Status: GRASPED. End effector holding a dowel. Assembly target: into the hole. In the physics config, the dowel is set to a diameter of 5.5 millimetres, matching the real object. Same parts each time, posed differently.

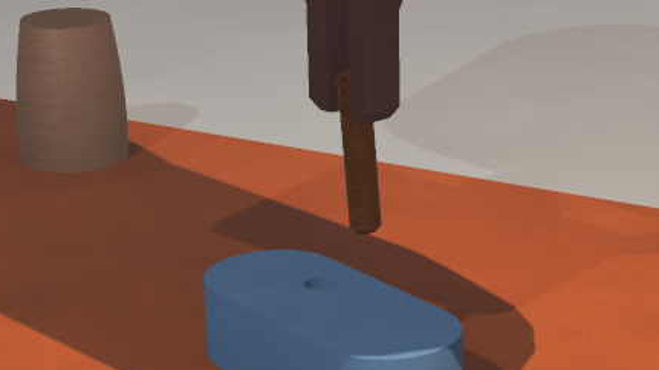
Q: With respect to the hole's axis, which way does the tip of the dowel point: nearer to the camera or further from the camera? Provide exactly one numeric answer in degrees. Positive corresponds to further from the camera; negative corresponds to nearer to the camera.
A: -2

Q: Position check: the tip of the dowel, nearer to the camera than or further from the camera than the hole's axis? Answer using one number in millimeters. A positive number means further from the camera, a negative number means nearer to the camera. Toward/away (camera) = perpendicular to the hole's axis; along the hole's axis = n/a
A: -5
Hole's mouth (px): [320, 283]

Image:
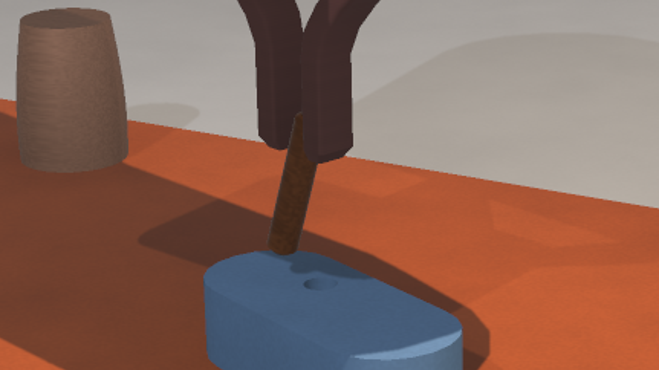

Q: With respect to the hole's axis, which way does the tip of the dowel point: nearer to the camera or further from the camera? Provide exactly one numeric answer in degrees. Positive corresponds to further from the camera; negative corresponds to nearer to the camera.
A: 15

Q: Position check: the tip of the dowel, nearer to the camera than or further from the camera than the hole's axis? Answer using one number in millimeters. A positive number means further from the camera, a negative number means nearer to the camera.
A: 4
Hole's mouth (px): [320, 283]

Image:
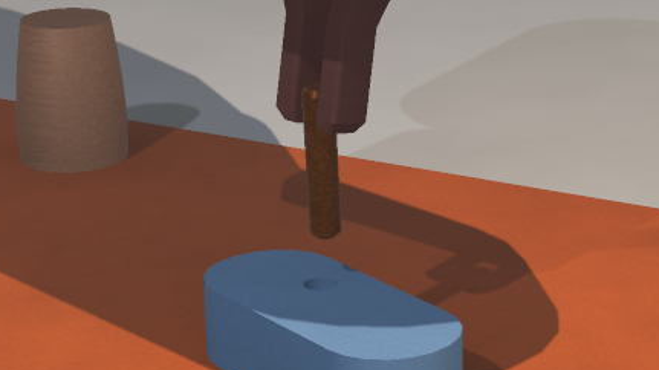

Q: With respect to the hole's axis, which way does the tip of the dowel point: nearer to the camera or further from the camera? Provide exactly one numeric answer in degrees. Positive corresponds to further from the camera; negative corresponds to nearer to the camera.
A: 8

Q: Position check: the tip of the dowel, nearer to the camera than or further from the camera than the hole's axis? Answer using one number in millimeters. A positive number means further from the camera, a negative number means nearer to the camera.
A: 0
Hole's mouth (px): [320, 283]

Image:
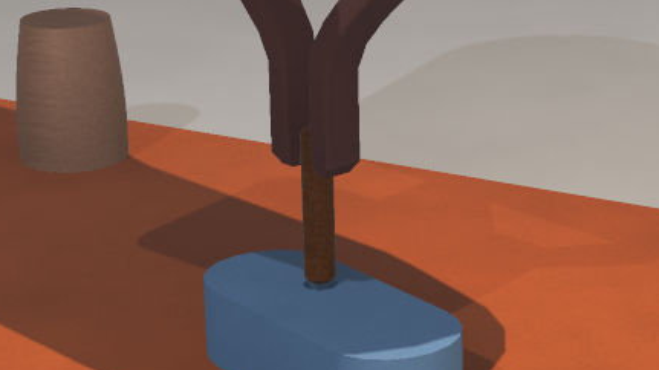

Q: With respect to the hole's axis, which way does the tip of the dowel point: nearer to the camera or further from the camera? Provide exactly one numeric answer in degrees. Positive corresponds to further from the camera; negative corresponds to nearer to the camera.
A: 0

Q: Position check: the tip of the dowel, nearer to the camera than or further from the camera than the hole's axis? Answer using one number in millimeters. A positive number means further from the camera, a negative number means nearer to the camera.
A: 0
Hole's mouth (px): [320, 283]

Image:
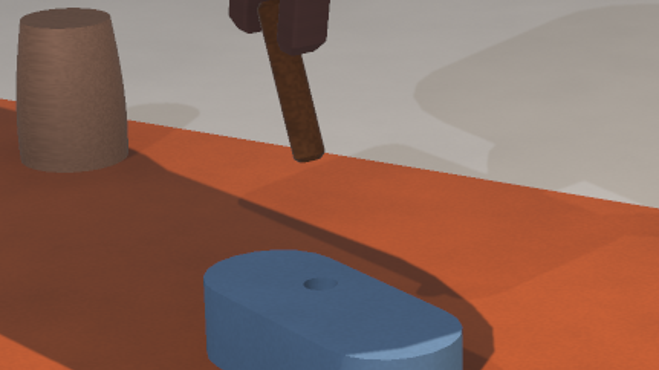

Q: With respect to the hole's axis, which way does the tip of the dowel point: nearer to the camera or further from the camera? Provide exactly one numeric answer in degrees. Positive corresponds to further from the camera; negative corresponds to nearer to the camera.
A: -13

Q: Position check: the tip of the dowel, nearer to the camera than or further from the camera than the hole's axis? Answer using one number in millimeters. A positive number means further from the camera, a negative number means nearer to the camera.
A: -2
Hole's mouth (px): [320, 283]

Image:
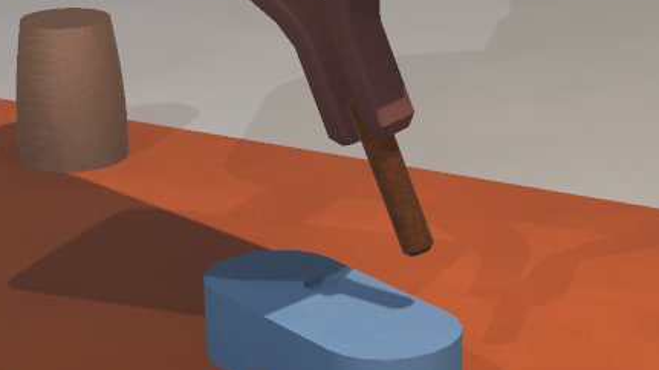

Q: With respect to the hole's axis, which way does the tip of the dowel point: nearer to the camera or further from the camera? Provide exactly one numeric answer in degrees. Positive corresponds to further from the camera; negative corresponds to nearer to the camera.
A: -10

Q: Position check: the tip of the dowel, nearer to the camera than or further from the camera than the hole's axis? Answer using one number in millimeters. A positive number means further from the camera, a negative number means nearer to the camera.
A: -14
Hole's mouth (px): [320, 283]

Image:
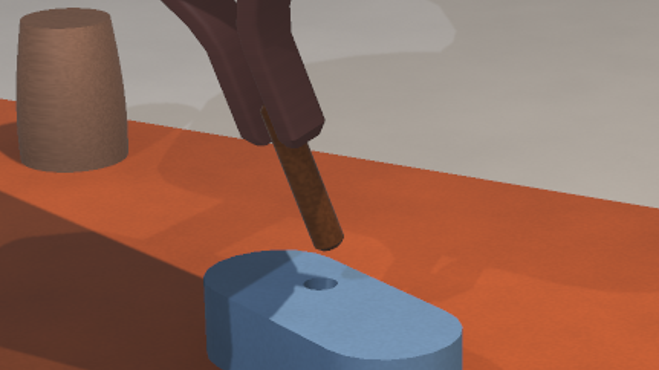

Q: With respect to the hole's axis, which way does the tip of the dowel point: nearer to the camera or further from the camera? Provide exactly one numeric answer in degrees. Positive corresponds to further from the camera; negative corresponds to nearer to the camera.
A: 2

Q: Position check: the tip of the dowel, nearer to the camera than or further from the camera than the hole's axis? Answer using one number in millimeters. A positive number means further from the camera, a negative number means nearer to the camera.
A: -3
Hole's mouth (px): [320, 283]

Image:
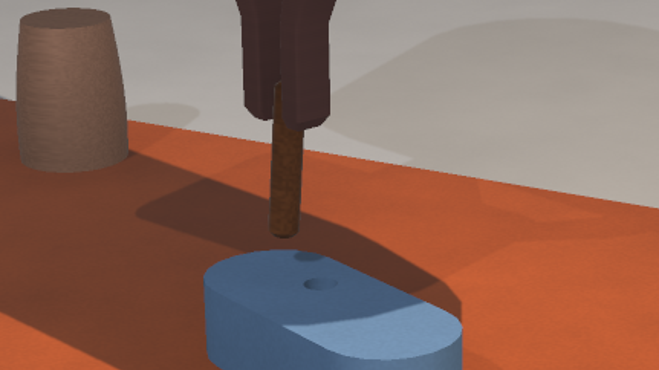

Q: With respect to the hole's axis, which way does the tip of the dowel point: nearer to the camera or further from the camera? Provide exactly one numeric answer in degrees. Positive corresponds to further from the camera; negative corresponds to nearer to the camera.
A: -3

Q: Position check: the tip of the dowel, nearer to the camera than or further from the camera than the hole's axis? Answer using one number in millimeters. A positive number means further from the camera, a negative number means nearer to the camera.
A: 8
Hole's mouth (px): [320, 283]
